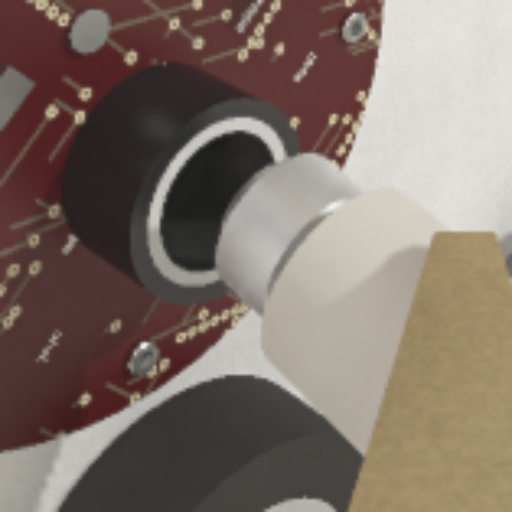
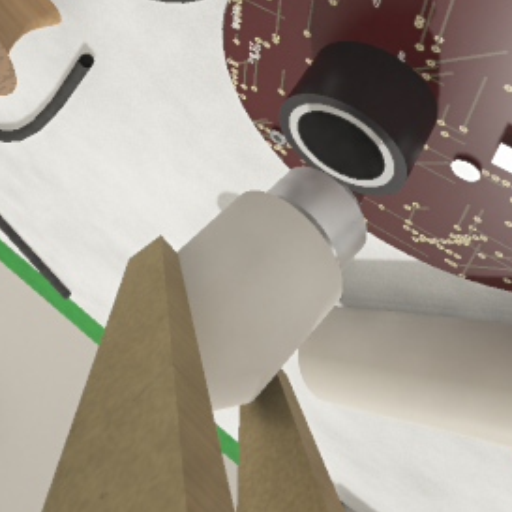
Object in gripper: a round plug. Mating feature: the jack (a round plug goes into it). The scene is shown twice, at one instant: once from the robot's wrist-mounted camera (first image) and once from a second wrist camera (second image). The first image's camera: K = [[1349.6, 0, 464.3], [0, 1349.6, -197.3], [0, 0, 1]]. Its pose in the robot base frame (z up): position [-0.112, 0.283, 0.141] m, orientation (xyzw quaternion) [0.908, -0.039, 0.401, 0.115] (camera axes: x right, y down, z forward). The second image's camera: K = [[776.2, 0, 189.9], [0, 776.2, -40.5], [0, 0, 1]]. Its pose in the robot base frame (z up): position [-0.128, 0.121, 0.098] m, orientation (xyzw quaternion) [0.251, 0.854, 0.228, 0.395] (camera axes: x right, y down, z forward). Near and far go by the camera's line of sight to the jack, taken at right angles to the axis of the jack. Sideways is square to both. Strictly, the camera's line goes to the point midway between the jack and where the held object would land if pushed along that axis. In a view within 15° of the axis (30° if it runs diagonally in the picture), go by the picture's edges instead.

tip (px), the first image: (263, 207)
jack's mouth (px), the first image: (220, 201)
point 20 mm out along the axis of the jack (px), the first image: (327, 265)
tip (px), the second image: (332, 201)
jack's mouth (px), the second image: (339, 145)
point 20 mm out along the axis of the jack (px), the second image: (288, 229)
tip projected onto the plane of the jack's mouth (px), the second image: (356, 160)
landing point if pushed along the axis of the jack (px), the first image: (211, 177)
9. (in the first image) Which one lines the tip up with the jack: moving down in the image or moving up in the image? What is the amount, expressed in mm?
1.9 mm down
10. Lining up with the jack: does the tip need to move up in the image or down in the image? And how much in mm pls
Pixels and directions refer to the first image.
1.9 mm down
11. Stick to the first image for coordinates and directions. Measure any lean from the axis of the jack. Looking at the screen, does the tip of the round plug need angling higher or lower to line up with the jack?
Lower
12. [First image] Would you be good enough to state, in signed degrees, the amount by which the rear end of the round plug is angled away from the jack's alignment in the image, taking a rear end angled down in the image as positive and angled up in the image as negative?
+9°
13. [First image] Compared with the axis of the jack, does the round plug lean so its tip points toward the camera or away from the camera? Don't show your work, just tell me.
toward
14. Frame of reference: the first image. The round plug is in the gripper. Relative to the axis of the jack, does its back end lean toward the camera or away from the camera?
away
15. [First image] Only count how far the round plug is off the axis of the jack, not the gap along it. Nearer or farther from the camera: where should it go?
farther
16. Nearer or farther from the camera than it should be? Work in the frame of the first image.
nearer
